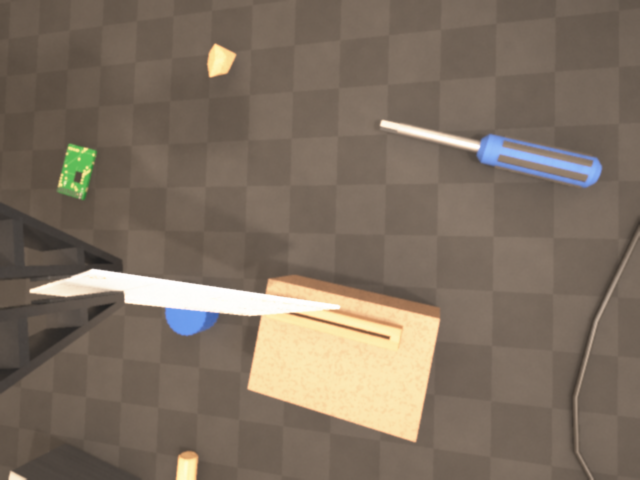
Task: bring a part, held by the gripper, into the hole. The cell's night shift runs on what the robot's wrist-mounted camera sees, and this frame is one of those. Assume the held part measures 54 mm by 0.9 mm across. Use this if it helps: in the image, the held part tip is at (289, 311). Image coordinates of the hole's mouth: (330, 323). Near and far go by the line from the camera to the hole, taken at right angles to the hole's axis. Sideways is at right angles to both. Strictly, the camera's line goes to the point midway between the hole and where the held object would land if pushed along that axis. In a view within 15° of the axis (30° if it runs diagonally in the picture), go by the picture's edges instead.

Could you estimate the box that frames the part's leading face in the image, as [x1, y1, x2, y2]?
[251, 306, 336, 315]
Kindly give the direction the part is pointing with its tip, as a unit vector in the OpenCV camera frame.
[0.70, 0.21, 0.68]
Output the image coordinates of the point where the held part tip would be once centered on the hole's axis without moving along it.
(314, 332)
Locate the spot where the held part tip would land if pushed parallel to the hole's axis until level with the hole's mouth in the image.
(307, 304)
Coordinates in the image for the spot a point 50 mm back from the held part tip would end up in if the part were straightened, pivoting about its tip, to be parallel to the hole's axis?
(234, 333)
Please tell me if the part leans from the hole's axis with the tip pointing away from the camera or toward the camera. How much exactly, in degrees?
toward, 22 degrees
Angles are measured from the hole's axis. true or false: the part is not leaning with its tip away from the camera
true
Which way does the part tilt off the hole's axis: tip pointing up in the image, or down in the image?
down
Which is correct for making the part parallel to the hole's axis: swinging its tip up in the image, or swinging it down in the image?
up
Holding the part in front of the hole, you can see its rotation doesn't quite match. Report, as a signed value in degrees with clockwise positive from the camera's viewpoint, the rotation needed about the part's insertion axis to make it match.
+17 degrees
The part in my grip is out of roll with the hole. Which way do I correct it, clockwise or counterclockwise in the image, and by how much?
Clockwise, by 17°.
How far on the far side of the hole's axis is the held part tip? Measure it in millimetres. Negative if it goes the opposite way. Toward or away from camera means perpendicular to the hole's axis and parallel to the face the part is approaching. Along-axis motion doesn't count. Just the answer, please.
5.6
